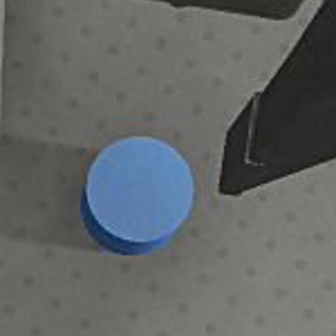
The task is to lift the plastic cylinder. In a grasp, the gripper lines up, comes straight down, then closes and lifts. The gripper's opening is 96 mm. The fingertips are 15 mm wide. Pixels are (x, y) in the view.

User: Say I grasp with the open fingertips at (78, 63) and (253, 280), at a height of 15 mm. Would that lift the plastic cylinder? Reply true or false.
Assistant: true
